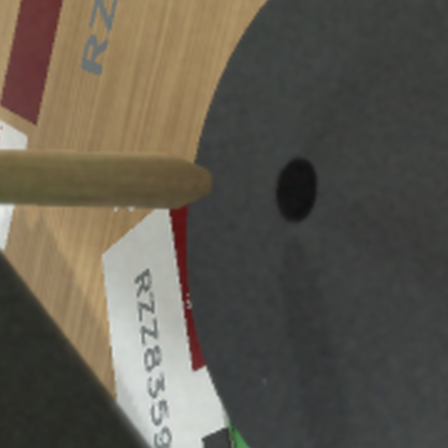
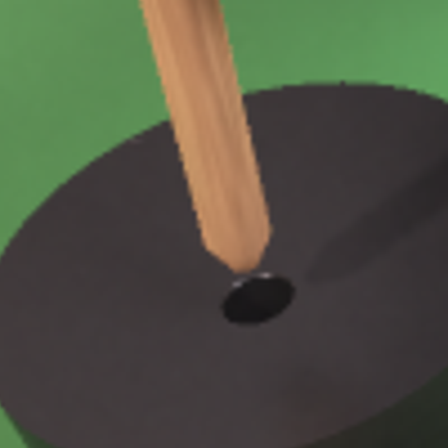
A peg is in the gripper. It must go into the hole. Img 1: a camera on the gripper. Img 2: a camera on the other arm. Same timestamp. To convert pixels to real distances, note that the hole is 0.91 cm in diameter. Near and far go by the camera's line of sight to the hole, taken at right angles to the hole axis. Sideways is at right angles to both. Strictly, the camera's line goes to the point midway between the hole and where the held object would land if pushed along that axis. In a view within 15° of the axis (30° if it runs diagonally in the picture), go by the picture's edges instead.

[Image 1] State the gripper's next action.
Tilt the peg's rear end 7° up in the image and 4° toward the camera, pivoting on its tip. Move the peg 0.9 mm up in the image and 4.6 mm toward the camera. Then guide it straight in.
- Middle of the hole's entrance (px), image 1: (295, 189)
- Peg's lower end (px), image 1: (206, 182)
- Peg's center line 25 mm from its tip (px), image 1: (29, 177)
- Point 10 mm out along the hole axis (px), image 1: (226, 179)
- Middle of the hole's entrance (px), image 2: (257, 298)
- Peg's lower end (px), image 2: (244, 261)
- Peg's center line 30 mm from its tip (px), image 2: (196, 68)
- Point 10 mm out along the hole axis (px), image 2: (233, 241)
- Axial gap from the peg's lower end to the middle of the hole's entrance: 10.3 mm
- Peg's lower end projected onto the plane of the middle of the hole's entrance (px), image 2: (269, 319)
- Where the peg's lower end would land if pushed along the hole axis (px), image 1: (274, 193)

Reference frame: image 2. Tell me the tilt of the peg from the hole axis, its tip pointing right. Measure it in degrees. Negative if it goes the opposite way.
-7

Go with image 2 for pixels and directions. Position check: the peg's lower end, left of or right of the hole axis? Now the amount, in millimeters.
Right, 0.3 mm
